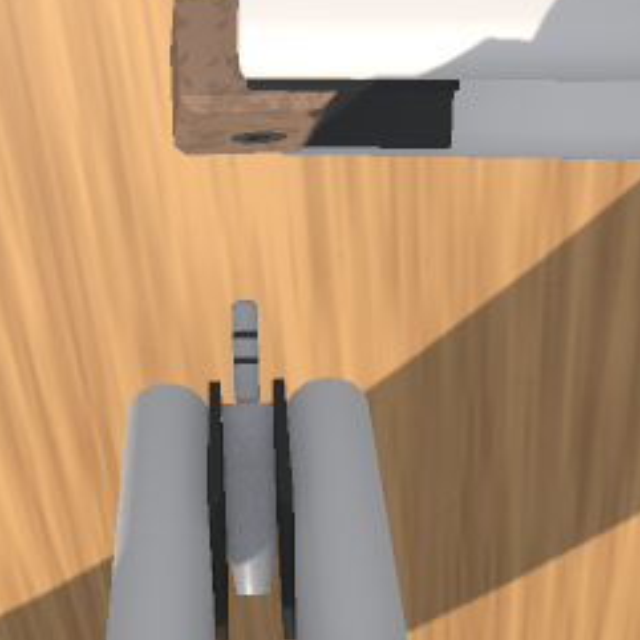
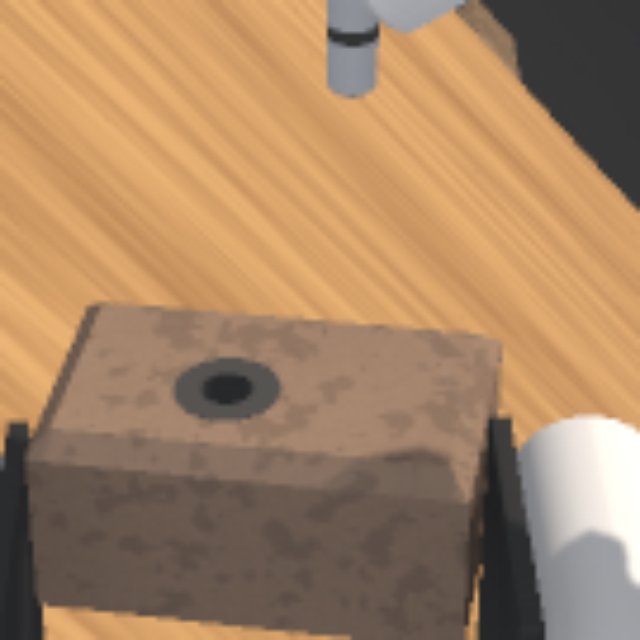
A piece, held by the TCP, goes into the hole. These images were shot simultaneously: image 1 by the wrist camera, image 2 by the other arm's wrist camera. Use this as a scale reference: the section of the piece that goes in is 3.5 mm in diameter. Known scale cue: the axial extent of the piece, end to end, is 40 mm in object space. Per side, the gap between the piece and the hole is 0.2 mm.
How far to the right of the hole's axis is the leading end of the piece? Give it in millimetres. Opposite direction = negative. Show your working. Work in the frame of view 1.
Tip at [244, 301], hole at [258, 137]
Gap along the axis ≈ 24.0 mm
Pushed straight in, it lands at [237, 125]
Its miss has a component of 21.0 px left
Scale that way ≈ 7.16 px/mm
Offset = 21.0 / 7.16 = 2.9 mm
Final answer: -2.9
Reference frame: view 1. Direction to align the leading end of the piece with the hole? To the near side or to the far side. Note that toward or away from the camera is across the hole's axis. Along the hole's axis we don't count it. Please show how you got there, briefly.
View 1: tip at [244, 301], hole at [258, 137]
View 2: tip at [351, 89], hole at [227, 389]
Let g be the gap along the axis, d the offset away from view 1's camera, and s the offset to the right in view 1
s ≈ -2.9 mm
In view 1 it looks 21.8 mm out along the axis: 0.98 g + 0.19 d = 21.8
In view 2 it looks 9.3 mm across the axis (right is positive): -0.99 d - 0.13 s = 9.3
Solving: g = 24.0 mm, d = -9.0 mm
Final answer: Far side
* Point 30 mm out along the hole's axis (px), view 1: [266, 347]
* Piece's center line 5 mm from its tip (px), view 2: [352, 23]
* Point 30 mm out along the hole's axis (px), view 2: [213, 27]
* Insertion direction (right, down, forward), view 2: [0.05, 0.76, 0.64]
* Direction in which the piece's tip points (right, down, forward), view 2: [0.03, 0.77, 0.64]
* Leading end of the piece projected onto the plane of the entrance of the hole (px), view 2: [350, 371]
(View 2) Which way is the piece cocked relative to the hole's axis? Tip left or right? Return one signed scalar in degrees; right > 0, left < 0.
-1
